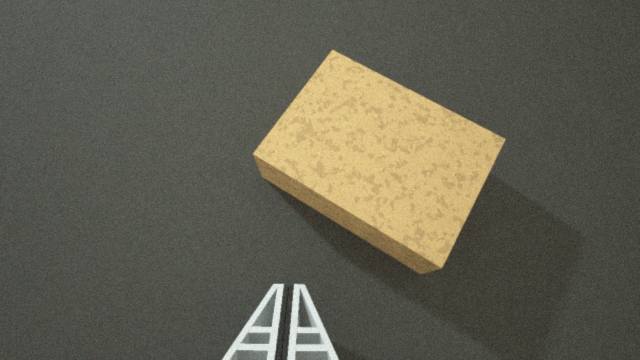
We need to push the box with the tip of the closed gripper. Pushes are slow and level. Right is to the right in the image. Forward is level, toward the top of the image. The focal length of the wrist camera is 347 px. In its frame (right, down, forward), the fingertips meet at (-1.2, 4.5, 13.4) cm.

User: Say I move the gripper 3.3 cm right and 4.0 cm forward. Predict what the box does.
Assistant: It slides, and turns counterclockwise by about 10° (seen from above).

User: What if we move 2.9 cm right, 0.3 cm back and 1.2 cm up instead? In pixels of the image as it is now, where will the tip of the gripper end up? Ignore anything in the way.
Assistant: (368, 303)
